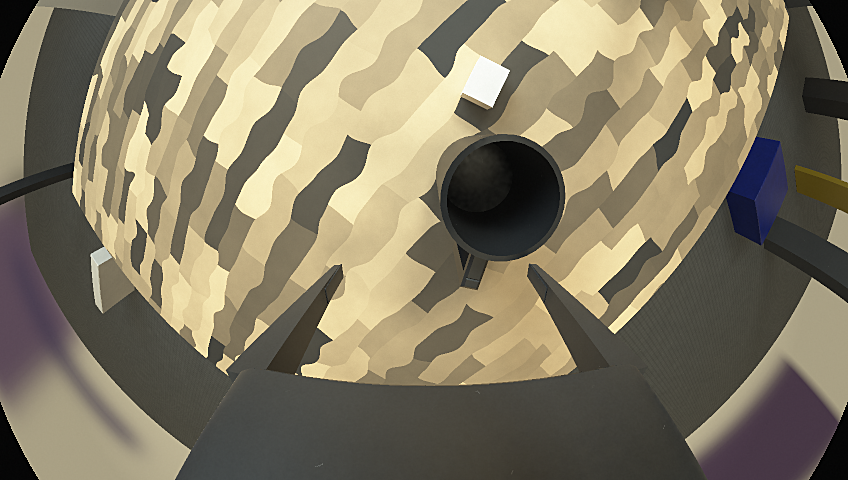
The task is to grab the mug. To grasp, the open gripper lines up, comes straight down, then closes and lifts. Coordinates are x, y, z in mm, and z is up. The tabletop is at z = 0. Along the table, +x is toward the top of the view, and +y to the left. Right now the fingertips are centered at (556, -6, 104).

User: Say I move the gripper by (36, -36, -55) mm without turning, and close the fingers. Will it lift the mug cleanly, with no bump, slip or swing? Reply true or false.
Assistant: true
